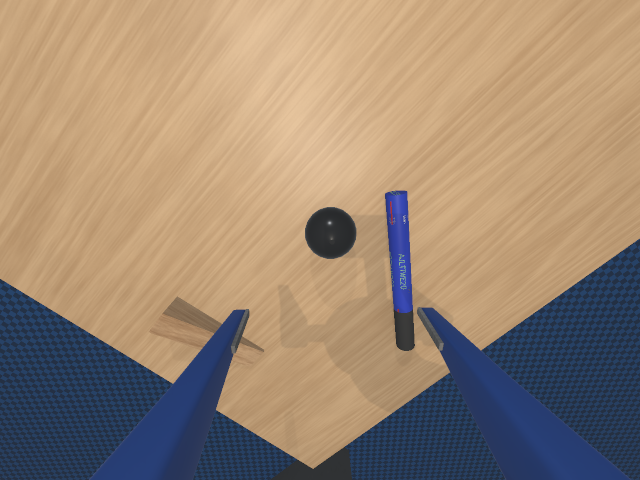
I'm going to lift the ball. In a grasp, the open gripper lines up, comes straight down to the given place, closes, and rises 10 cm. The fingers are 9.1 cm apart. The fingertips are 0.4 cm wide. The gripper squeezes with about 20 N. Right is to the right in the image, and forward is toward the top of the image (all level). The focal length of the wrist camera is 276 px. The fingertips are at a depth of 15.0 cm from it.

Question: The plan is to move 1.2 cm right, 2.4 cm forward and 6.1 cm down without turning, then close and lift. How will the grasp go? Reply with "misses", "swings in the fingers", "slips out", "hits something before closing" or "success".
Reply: success

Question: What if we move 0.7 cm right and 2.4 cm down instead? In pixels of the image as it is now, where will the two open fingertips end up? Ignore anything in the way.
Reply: (269, 289) and (414, 287)

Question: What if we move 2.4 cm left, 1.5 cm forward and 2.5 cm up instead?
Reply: (178, 317) and (387, 314)

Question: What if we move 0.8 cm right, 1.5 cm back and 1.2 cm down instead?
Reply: (269, 321) and (420, 319)

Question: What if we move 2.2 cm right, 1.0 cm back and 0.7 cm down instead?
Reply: (291, 319) and (447, 317)
